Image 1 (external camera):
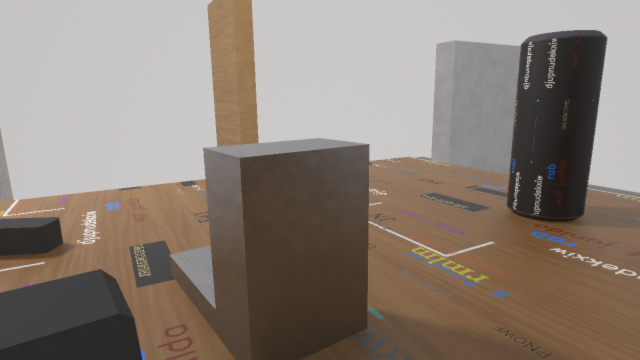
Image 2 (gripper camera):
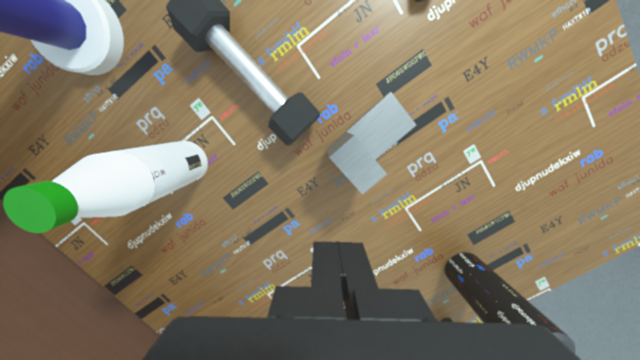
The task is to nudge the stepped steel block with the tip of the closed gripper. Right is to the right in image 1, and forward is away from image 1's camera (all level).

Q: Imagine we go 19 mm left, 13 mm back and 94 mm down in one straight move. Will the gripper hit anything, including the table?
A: No.
